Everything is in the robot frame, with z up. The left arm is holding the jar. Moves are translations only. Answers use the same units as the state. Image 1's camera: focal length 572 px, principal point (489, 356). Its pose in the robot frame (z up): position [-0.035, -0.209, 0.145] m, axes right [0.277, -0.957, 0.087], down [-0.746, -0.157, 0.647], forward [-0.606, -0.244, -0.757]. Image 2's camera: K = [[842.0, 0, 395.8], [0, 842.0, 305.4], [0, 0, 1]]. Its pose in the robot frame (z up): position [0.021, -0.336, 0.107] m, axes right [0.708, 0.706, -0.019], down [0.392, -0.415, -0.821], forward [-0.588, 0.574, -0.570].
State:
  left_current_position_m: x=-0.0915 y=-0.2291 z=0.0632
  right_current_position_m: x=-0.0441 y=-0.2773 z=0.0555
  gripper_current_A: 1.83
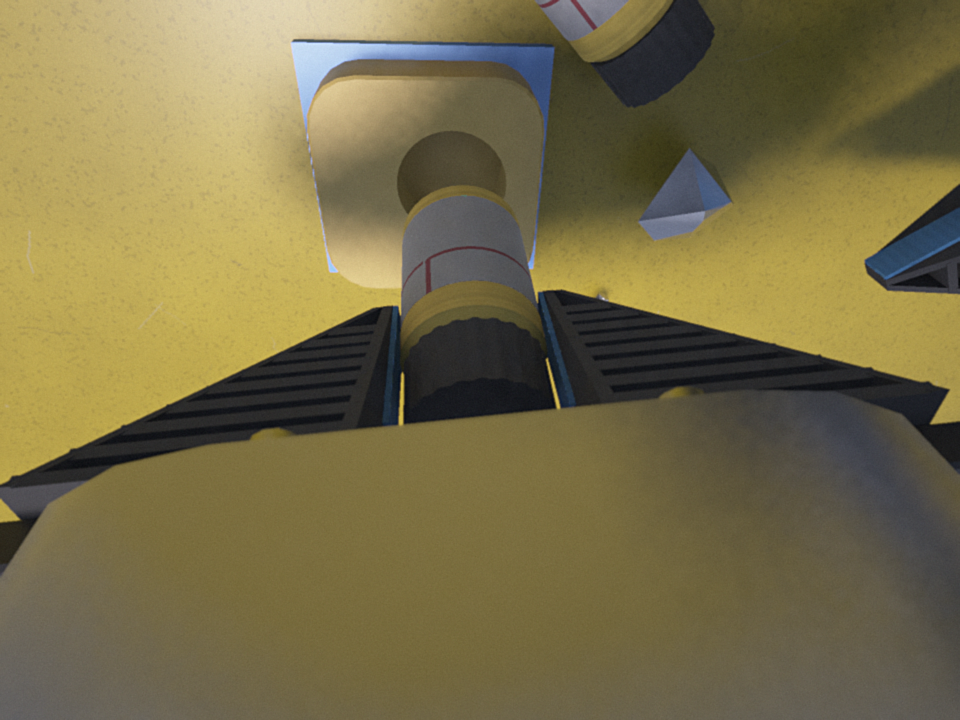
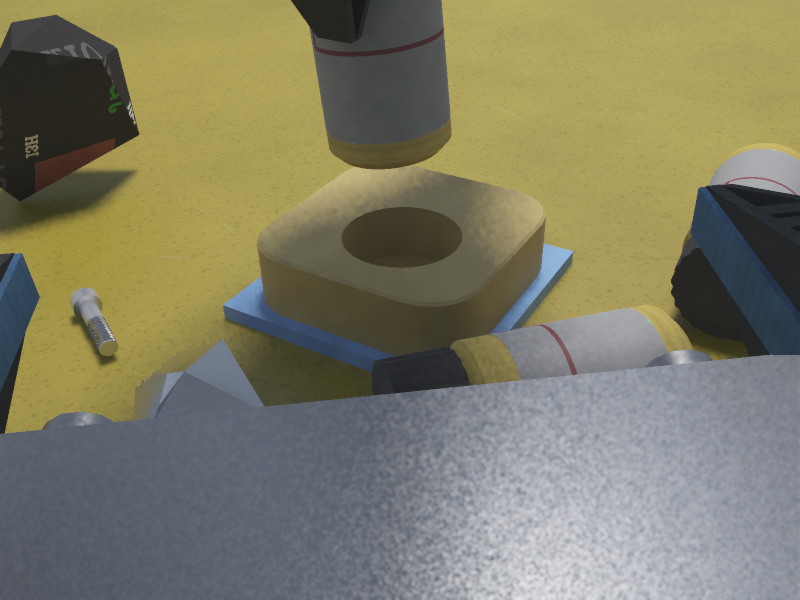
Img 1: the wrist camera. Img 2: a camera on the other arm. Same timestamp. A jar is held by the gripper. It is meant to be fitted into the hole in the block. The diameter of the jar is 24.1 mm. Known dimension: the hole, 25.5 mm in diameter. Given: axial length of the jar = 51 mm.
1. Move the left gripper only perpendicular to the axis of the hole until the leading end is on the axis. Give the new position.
x=-0.0904 y=-0.2276 z=0.0632

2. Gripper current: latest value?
1.83 A
